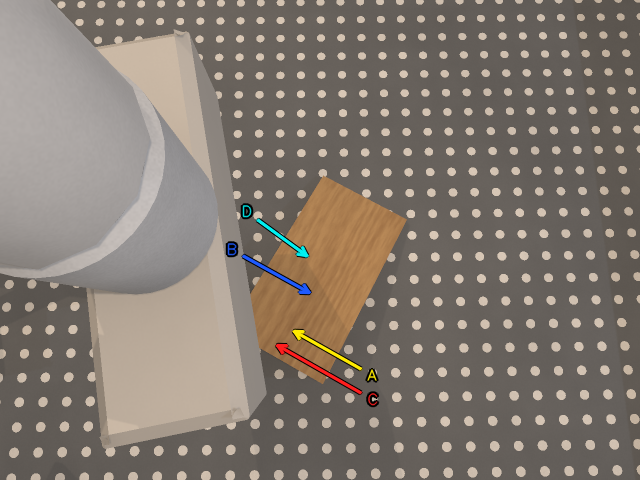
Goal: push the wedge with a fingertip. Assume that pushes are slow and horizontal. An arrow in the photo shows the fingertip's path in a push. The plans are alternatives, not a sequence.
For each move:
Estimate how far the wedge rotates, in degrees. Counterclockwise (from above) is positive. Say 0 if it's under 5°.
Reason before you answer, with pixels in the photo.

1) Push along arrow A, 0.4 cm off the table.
Center of mass: (311, 293)
Path: (360, 368) to (294, 331)
Looking along the push, its line passes 2.4 cm left of the center of mass.
Pushing on the left turns it clockwise.
Answer: -29

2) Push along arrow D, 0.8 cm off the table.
Center of mass: (311, 293)
Path: (258, 220) to (306, 255)
Looking along the push, its line passes 1.6 cm left of the center of mass.
Pushing on the left turns it clockwise.
Answer: -18
